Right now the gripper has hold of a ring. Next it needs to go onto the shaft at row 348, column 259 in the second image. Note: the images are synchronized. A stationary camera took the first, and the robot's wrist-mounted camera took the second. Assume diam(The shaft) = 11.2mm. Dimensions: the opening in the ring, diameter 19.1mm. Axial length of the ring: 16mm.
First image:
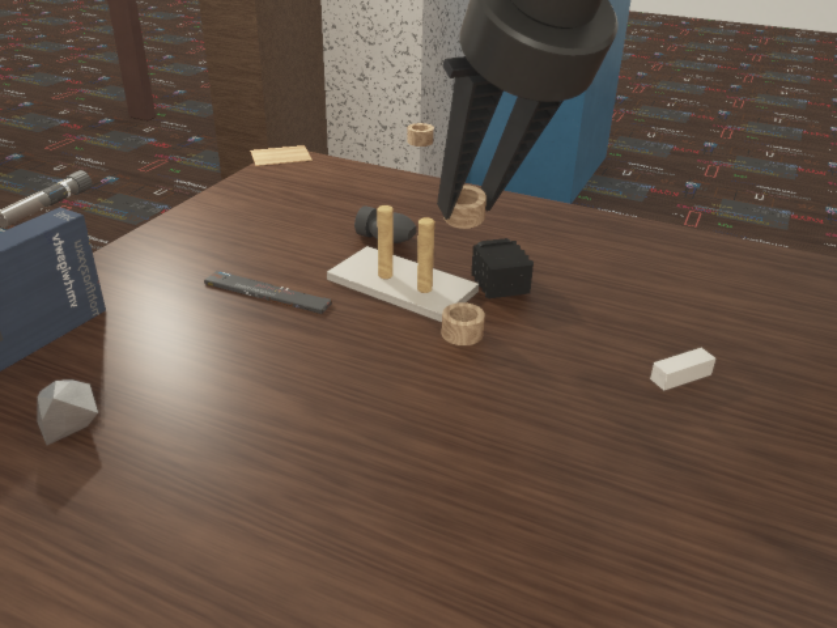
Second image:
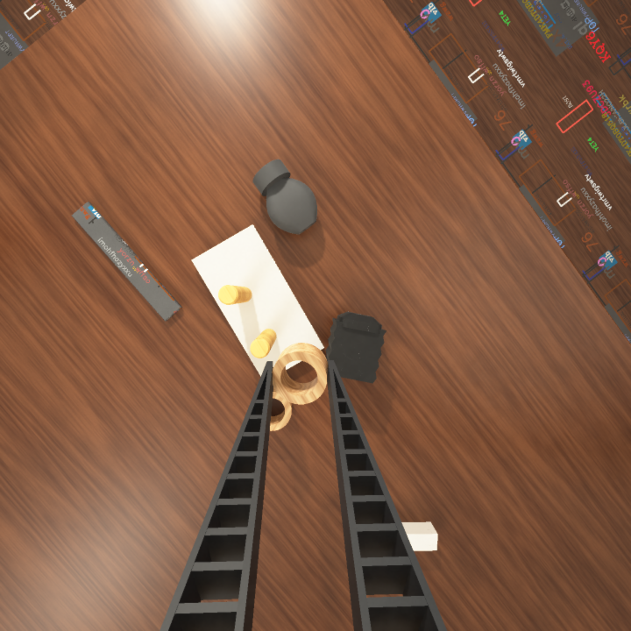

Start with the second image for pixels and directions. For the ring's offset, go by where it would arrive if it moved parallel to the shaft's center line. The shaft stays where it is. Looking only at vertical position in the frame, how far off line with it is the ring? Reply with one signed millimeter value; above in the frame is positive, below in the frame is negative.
-10 mm
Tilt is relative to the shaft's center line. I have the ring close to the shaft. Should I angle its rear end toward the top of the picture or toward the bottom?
Top
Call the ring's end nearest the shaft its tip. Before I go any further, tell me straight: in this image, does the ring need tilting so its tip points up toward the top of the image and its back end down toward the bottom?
No
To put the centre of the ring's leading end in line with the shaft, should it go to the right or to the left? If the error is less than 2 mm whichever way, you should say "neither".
left
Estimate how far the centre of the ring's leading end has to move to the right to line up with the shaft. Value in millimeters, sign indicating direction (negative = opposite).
-24
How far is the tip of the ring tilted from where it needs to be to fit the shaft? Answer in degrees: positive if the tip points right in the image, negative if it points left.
+7°
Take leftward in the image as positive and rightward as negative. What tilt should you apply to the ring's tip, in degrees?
7°
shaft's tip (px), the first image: [426, 220]
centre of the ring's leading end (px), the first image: [464, 216]
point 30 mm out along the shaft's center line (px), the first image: [427, 179]
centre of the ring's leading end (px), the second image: [302, 367]
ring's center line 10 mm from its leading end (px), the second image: [300, 373]
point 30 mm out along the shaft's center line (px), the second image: [252, 359]
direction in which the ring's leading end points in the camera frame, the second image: [0.09, -0.19, 0.98]
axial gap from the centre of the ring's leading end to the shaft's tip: 3 mm
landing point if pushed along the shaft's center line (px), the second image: [302, 365]
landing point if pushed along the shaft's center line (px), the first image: [464, 220]
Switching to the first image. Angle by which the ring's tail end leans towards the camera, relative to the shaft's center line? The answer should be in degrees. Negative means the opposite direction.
+11
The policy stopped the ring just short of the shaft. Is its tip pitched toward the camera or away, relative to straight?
Its tip is pitched away from the camera.
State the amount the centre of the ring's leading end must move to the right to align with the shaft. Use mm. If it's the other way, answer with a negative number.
-26
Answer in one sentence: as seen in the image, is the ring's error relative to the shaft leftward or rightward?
Its error is rightward.
